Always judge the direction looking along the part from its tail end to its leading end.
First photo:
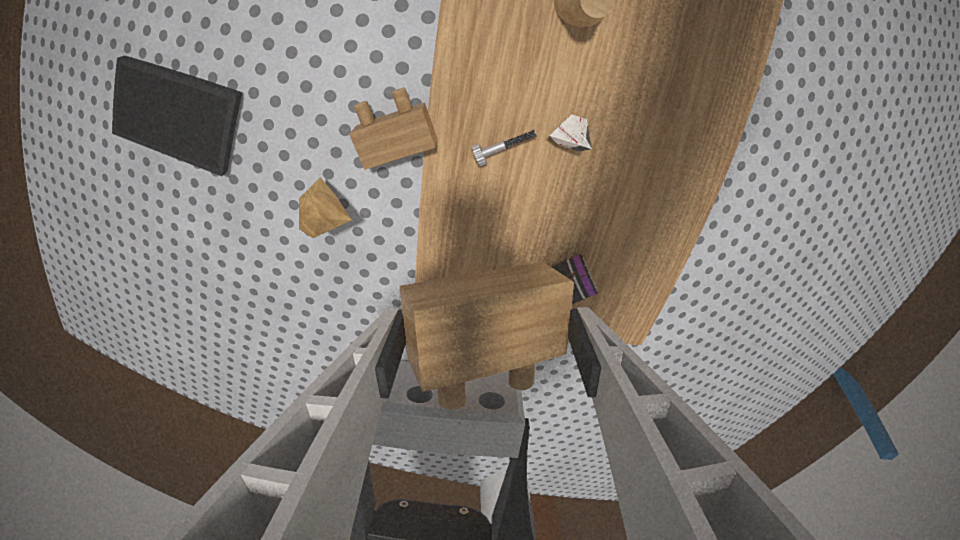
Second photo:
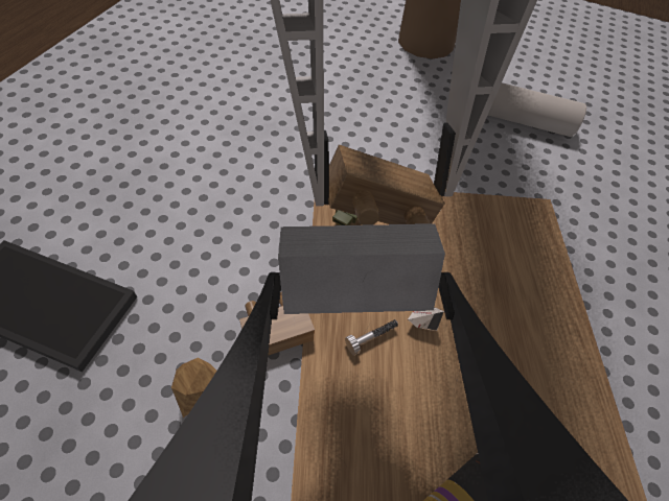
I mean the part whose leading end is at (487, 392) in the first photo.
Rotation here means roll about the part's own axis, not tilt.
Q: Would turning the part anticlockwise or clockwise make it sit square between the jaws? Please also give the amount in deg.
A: Clockwise, 23°
